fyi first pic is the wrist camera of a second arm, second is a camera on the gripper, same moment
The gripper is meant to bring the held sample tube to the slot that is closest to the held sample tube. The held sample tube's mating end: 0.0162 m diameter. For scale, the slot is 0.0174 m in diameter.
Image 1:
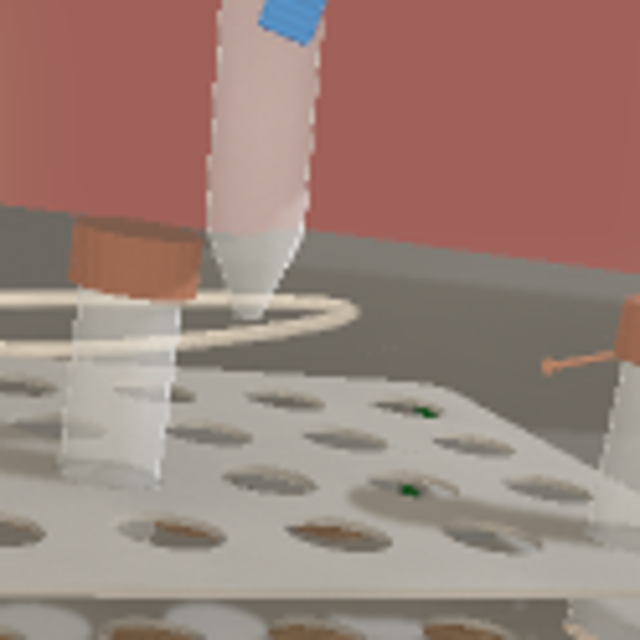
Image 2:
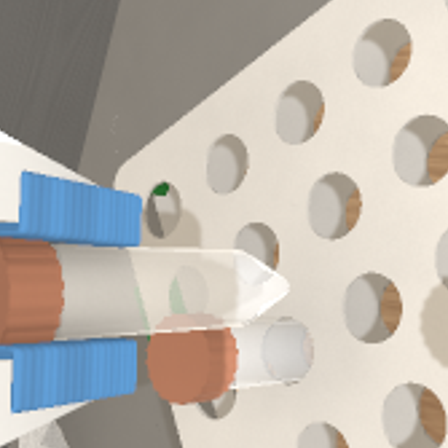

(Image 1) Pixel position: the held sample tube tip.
x=247, y=316
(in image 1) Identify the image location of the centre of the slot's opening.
x=266, y=479
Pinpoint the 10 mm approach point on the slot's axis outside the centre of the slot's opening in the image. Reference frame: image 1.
x=275, y=422
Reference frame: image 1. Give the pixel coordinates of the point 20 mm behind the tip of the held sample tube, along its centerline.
x=257, y=195
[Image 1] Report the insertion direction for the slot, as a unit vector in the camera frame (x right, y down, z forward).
[-0.16, 0.93, 0.34]
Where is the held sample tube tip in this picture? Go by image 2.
x=282, y=286
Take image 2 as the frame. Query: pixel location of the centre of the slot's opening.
x=371, y=308
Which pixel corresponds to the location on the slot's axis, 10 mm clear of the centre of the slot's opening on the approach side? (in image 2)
x=348, y=308
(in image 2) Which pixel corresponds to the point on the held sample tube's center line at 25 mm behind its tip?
x=199, y=289
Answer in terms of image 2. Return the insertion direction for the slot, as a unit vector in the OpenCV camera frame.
[0.60, 0.08, 0.80]
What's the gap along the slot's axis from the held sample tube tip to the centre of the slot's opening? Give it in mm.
26 mm
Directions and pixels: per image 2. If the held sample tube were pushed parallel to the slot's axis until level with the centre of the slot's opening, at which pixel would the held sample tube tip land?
x=346, y=289
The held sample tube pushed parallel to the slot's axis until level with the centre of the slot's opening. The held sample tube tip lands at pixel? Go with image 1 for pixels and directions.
x=225, y=465
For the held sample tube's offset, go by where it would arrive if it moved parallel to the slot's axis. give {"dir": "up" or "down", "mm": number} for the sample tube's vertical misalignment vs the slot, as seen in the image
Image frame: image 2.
{"dir": "up", "mm": 5}
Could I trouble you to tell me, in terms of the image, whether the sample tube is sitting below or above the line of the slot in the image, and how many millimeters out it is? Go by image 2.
Above, 5 mm
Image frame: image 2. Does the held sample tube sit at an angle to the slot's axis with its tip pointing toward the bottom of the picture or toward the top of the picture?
Up
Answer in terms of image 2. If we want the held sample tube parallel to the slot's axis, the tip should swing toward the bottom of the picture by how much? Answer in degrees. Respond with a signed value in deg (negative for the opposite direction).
+2
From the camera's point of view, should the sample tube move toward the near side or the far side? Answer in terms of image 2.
Toward the near side.
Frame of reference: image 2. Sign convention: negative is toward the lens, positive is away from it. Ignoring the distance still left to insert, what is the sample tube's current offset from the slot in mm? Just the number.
7
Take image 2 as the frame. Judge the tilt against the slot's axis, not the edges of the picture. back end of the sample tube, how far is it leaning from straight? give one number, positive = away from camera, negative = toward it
+4°
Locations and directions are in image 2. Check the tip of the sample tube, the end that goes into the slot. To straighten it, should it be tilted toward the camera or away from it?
Away from it
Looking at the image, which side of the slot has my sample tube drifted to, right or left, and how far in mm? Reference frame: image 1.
Left, 7 mm
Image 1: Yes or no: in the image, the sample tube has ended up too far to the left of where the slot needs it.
Yes
